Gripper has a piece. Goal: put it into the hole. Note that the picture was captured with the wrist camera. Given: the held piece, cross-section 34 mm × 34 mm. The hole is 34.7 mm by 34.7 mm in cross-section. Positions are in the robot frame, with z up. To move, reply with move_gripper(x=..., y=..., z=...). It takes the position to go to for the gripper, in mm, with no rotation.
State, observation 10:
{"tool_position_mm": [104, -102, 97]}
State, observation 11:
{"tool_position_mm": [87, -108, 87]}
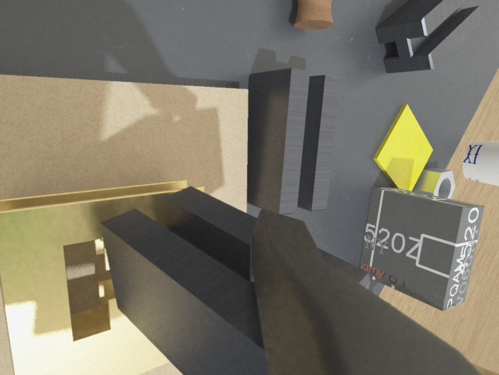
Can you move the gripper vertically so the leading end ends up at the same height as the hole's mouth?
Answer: move_gripper(x=87, y=-108, z=80)

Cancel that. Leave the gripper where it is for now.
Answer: move_gripper(x=87, y=-108, z=87)

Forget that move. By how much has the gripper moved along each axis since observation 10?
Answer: [-17, -6, -10]

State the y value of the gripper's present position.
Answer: -108 mm
